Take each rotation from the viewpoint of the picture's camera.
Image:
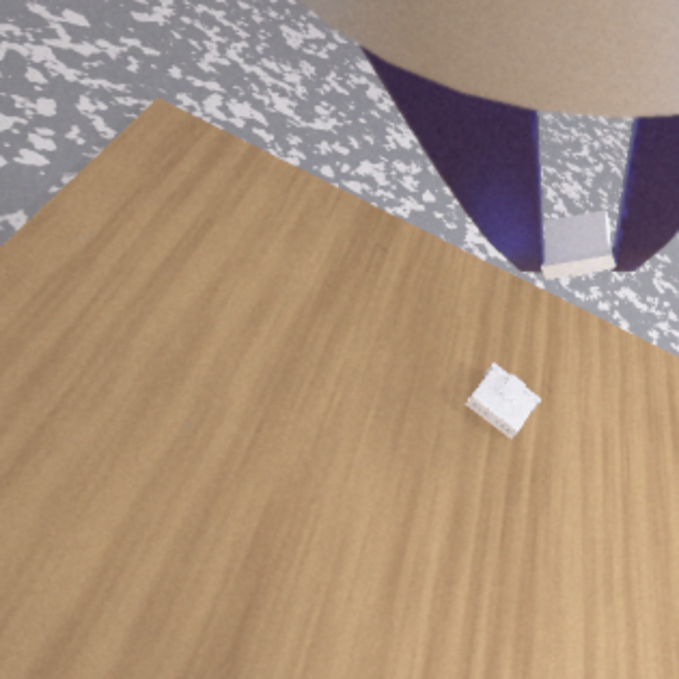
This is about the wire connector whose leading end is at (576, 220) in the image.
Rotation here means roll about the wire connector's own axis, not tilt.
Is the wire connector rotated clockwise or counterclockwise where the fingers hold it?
Counterclockwise

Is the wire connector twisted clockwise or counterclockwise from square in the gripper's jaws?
Counterclockwise

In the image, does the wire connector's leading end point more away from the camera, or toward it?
Away
